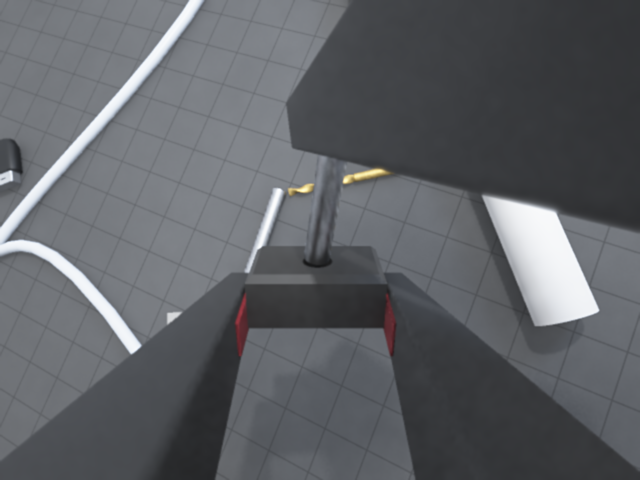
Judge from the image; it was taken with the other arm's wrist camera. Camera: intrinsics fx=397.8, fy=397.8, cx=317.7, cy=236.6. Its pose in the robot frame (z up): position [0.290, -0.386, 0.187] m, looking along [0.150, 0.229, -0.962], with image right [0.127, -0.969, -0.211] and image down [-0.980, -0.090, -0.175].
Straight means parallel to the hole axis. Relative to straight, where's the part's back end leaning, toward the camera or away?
It's leaning toward the camera.

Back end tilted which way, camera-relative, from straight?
Toward the camera.

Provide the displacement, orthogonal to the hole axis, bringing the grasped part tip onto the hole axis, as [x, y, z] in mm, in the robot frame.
[-0.1, -0.3, 0.2]

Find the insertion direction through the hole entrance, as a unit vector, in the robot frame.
[-0.86, 0.00, -0.52]

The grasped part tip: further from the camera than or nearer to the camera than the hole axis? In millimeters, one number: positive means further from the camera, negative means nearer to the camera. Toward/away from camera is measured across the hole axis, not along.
0.3

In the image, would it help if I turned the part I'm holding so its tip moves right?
Yes

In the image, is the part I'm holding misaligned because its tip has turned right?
No

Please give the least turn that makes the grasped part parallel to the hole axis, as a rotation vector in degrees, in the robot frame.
[-5, 10, 9]
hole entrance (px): (317, 261)
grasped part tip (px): (316, 258)
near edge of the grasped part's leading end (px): (316, 265)
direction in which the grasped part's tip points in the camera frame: [-0.13, 0.82, 0.56]
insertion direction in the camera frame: [0.00, 0.93, 0.37]
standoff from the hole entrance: 1.0 mm
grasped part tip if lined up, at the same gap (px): (317, 258)
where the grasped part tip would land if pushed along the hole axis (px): (316, 260)
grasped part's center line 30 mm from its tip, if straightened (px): (316, 162)
